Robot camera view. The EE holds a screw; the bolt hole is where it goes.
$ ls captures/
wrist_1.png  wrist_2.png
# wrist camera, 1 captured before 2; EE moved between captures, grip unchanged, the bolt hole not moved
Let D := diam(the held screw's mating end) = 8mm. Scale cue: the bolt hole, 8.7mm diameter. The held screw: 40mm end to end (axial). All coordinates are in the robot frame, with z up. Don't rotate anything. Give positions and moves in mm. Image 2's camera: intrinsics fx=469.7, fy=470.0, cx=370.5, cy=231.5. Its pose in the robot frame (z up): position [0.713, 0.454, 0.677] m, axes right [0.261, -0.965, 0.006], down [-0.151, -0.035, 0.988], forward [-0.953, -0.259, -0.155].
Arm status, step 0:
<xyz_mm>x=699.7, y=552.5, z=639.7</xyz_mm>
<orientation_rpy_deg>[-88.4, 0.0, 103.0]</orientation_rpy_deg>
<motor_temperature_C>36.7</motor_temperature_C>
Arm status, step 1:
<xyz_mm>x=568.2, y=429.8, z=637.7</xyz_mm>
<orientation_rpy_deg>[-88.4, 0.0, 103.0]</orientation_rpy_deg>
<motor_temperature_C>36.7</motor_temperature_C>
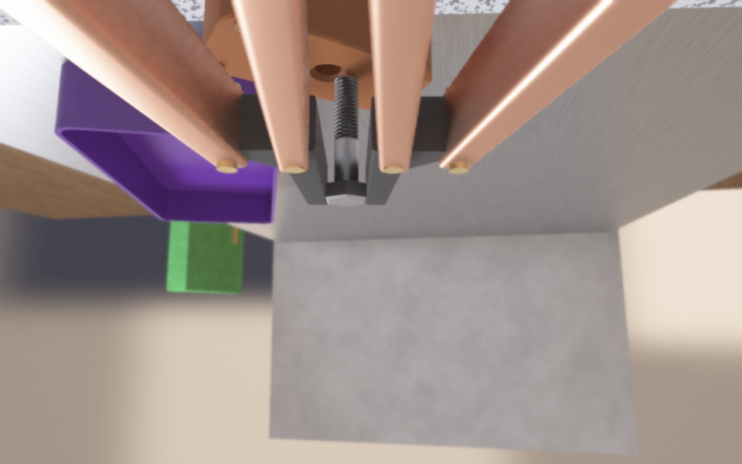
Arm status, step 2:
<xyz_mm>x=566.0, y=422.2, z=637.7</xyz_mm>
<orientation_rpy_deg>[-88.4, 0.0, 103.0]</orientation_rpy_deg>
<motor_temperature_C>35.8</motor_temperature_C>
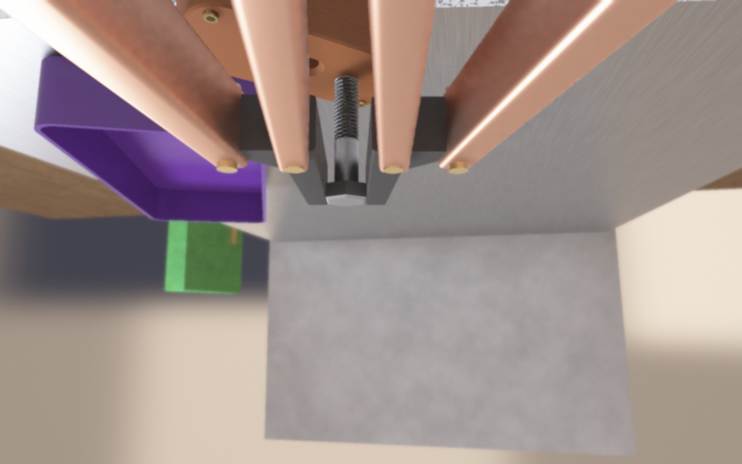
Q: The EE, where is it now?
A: x=566.0, y=422.2, z=637.7
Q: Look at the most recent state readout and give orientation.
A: [-88.4, 0.0, 103.0]
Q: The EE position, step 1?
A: x=568.2, y=429.8, z=637.7
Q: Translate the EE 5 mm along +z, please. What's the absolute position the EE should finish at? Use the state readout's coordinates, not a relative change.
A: x=566.0, y=422.2, z=642.7
